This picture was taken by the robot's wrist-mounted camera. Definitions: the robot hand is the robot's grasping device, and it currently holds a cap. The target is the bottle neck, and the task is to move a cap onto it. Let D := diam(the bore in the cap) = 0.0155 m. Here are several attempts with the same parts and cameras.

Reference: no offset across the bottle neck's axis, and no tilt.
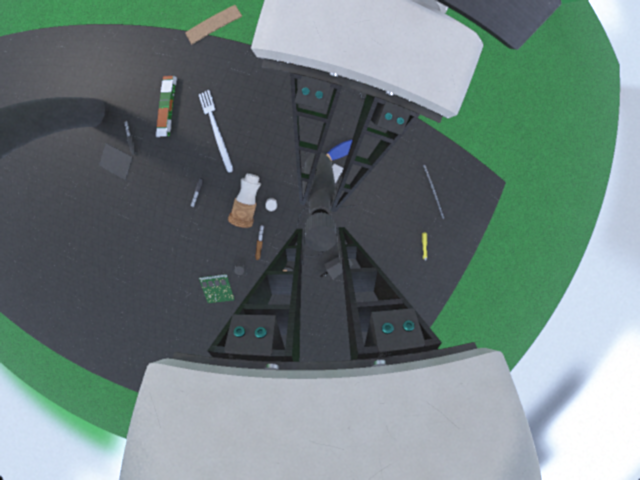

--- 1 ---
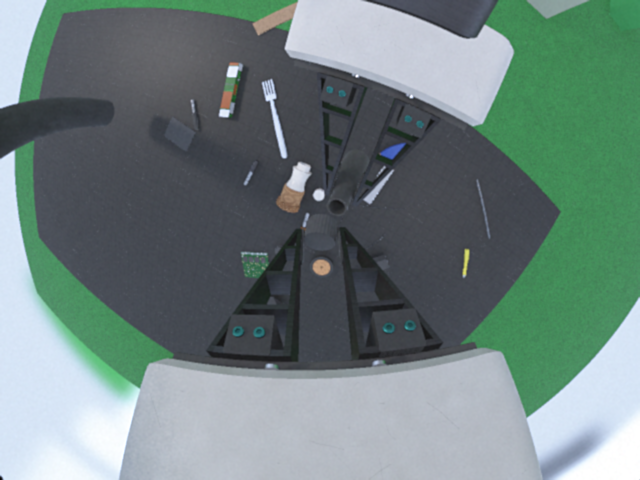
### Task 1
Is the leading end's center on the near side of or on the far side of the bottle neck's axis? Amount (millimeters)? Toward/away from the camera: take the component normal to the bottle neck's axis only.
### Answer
0.8 mm to the near side
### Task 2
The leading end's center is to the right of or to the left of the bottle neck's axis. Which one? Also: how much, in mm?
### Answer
3.9 mm left
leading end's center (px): [322, 223]
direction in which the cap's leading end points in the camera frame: [0.15, -0.79, 0.59]

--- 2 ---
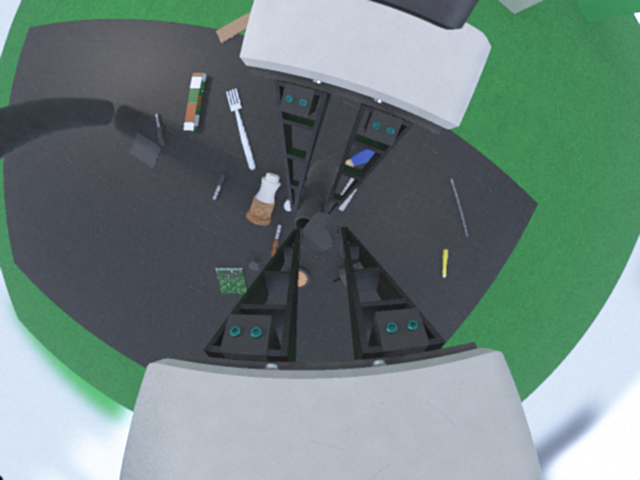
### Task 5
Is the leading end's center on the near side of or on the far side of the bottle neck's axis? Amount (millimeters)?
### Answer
7.5 mm to the near side
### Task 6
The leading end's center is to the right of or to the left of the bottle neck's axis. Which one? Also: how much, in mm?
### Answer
12.7 mm right
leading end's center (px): [325, 225]
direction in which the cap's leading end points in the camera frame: [0.38, -0.54, 0.75]

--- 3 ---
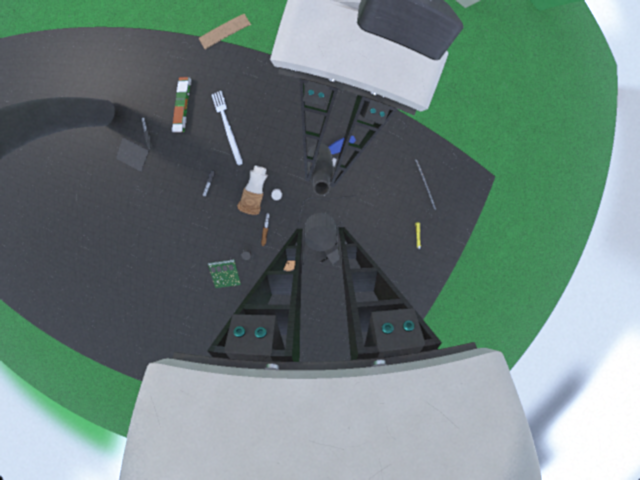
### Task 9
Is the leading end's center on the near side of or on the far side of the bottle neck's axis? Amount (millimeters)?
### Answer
4.2 mm to the near side
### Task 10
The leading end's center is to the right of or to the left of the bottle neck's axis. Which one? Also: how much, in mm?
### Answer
2.0 mm left
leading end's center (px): [320, 225]
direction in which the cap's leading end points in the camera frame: [-0.02, -0.59, 0.80]

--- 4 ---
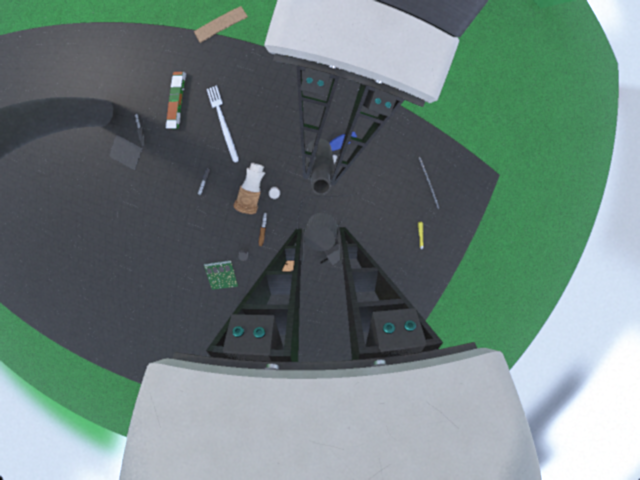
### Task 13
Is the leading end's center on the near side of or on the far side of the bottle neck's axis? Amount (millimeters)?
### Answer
5.6 mm to the far side
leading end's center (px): [322, 225]
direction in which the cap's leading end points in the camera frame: [0.16, -0.57, 0.81]

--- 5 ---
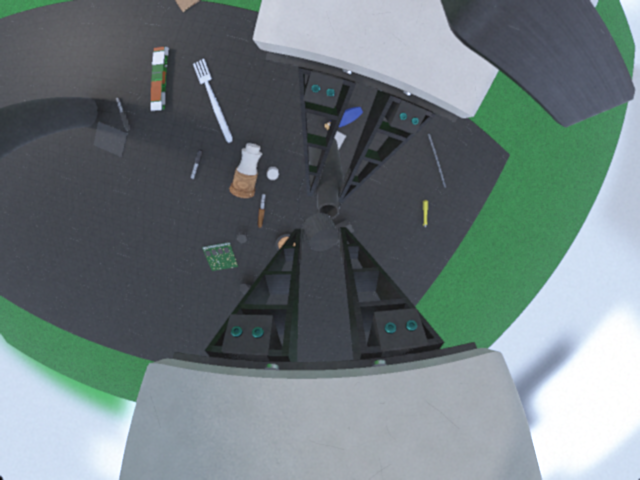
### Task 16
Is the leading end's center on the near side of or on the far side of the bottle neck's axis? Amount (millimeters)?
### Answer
1.4 mm to the near side
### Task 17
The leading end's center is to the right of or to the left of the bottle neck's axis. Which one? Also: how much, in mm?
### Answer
8.0 mm left
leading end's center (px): [316, 224]
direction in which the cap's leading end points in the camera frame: [-0.34, -0.69, 0.64]
